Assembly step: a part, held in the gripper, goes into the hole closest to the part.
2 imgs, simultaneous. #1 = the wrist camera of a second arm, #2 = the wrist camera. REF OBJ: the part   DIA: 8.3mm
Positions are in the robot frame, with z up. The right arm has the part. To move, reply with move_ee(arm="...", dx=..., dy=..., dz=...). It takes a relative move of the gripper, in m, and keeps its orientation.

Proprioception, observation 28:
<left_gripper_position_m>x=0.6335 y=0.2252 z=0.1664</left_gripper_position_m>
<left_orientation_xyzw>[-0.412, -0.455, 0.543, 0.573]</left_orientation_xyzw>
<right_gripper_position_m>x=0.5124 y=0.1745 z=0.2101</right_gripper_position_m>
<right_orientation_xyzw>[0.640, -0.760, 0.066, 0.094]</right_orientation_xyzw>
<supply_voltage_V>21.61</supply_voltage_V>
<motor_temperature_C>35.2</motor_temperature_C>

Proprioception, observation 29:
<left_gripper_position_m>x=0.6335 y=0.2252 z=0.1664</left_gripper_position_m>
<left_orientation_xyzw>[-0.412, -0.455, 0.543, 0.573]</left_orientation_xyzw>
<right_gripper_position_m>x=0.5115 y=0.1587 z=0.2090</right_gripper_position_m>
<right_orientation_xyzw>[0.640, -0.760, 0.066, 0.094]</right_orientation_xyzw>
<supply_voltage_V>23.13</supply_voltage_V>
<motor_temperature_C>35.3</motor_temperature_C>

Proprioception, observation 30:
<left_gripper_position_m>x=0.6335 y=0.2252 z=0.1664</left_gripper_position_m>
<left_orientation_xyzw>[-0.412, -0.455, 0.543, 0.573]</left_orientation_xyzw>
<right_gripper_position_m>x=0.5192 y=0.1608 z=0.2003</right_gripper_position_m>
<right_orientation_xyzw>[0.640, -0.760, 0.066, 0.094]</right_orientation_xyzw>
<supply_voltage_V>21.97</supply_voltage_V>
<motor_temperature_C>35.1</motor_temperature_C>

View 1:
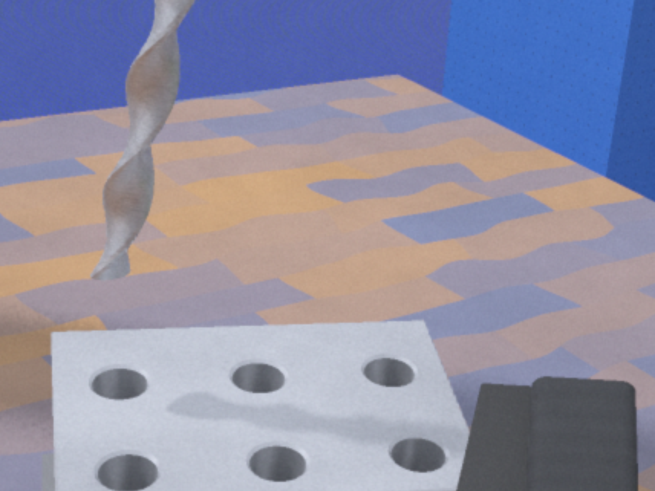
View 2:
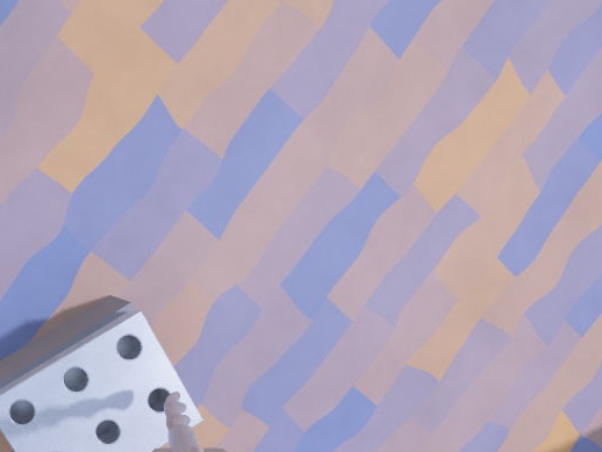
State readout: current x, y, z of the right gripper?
x=0.5192 y=0.1608 z=0.2003
